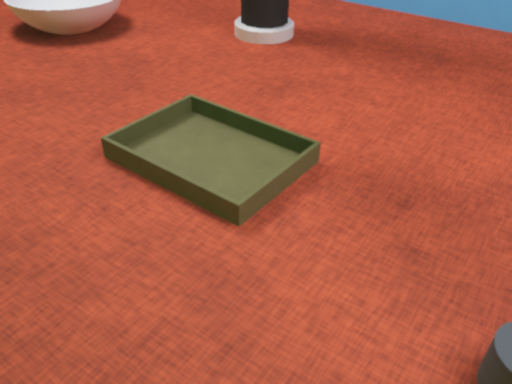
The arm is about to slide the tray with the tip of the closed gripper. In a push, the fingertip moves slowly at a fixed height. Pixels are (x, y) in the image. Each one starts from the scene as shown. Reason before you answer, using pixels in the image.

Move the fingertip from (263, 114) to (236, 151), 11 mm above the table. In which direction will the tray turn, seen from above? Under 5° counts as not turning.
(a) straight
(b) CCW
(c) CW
Center of mass: (211, 154)
Looking along the push, its line passes 23 mm left of the center of mass.
Pushing on the left turns it clockwise.
Answer: c

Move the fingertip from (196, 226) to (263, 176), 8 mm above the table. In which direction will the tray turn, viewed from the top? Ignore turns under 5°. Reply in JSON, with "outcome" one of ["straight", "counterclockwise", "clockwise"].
Center of mass: (211, 154)
Looking along the push, its line passes 61 mm right of the center of mass.
Pushing on the right turns it counterclockwise.
Answer: {"outcome": "counterclockwise"}

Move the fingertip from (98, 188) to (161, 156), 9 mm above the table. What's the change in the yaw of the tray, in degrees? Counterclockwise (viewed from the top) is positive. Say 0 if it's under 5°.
Center of mass: (211, 154)
Looking along the push, its line passes 26 mm left of the center of mass.
Pushing on the left turns it clockwise.
Answer: -11

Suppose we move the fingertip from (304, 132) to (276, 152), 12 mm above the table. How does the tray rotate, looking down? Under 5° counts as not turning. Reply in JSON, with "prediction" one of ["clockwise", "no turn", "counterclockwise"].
Center of mass: (211, 154)
Looking along the push, its line passes 51 mm left of the center of mass.
Pushing on the left turns it clockwise.
Answer: {"prediction": "clockwise"}

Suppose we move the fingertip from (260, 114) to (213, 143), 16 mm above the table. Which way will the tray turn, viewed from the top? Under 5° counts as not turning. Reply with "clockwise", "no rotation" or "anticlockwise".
Center of mass: (211, 154)
The line of the push goes through the center of mass.
That leaves almost no lever to turn it.
Answer: no rotation

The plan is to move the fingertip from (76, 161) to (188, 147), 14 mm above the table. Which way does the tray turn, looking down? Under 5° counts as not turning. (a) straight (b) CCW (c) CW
Center of mass: (211, 154)
Looking along the push, its line passes 2 mm left of the center of mass.
The fingertip meets that side 38° from head-on, so it slides along it, and the force ends up left of the center of mass.
That turns it clockwise.
Answer: c
